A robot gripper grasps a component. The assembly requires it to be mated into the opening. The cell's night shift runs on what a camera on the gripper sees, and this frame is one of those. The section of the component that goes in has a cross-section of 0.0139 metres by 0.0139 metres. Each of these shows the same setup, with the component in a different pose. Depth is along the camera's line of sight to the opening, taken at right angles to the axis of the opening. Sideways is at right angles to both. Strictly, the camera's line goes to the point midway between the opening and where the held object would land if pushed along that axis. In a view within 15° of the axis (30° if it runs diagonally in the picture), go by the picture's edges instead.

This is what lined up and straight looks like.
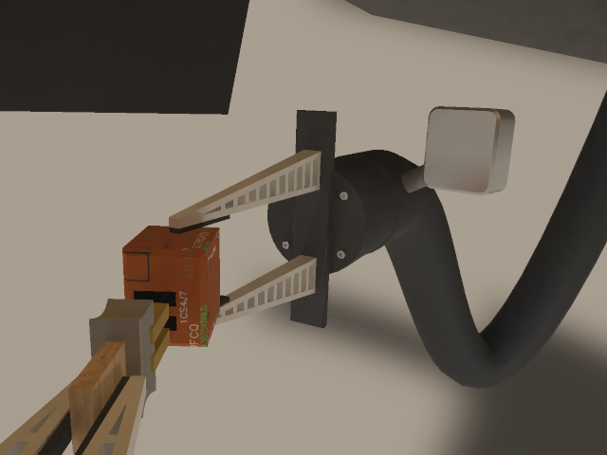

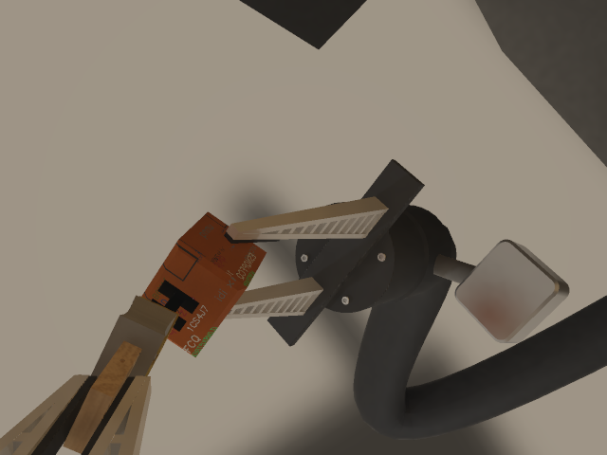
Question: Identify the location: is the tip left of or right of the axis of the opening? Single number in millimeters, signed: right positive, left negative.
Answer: -2.0
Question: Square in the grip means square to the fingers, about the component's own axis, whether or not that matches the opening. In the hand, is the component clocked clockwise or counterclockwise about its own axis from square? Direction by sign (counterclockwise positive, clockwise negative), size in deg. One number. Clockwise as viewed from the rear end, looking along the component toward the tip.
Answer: -26
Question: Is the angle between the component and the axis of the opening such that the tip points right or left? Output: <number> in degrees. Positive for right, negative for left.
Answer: -4
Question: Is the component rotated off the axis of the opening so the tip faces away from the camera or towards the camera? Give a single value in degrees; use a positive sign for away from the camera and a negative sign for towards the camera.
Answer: 9
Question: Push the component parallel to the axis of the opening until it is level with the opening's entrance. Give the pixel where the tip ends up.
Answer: (165, 305)

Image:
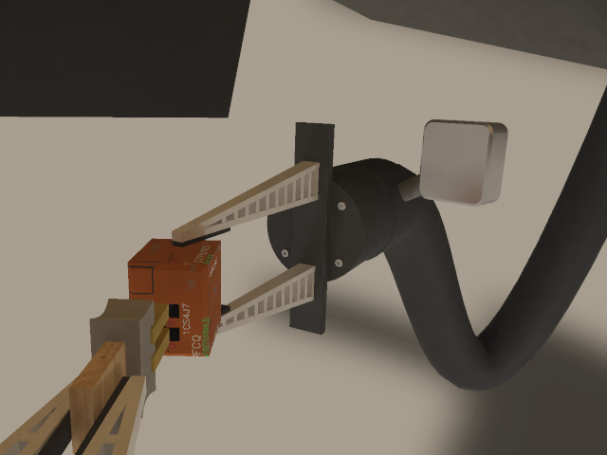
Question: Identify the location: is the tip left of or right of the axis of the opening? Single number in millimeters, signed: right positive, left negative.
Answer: 0.7
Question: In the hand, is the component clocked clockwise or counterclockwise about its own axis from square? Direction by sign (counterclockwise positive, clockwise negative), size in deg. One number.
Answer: -1
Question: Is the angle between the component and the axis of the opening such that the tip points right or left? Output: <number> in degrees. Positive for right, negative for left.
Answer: 0
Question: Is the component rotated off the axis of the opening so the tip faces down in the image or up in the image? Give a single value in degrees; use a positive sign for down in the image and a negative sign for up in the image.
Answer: 0
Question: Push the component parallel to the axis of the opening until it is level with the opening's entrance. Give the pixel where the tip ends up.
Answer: (159, 304)

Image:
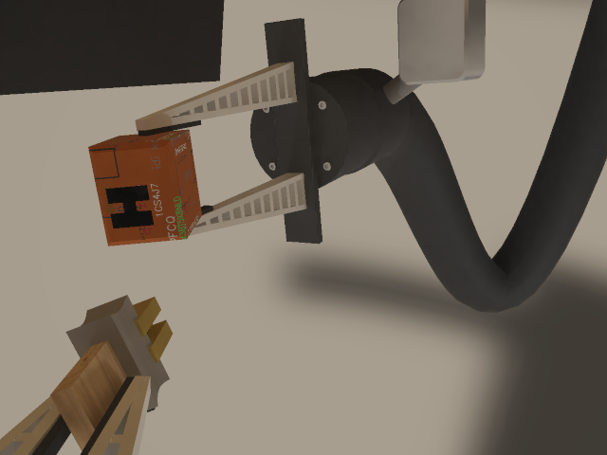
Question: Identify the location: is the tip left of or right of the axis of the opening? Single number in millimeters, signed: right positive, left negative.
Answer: 7.9
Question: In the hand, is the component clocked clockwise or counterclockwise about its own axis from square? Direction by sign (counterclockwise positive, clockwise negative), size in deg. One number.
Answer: 23
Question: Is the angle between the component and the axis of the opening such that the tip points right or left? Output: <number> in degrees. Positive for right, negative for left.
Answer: 0
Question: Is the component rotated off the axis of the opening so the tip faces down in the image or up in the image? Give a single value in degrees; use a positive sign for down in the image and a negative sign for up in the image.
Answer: 3
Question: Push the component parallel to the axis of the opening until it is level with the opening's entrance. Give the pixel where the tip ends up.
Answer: (160, 296)

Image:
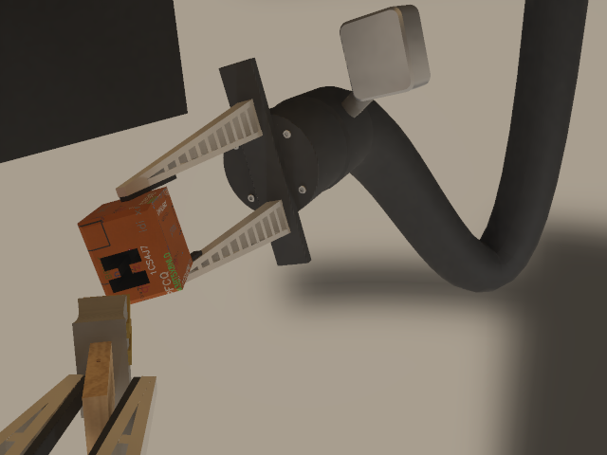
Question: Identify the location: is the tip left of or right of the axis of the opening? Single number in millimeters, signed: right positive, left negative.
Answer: 1.2
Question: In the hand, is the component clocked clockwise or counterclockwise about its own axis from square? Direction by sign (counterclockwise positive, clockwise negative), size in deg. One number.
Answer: -1
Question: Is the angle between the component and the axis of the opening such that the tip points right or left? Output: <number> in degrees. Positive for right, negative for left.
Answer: -12
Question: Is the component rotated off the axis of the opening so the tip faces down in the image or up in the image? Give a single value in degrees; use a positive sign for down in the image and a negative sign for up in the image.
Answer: -4
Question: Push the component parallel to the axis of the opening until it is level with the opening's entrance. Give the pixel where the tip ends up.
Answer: (129, 281)

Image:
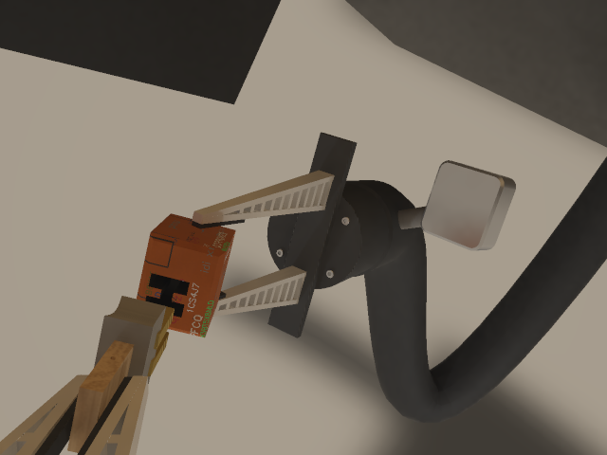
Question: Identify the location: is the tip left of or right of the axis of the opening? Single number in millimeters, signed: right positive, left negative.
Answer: 0.2
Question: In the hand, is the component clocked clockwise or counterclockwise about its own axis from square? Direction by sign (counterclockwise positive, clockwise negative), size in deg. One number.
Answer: -13
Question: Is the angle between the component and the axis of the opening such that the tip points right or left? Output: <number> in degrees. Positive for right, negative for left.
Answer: 0
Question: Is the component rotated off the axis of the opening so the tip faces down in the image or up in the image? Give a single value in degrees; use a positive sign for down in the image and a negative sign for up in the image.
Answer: 0
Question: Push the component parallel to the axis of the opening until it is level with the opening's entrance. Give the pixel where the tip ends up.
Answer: (167, 295)
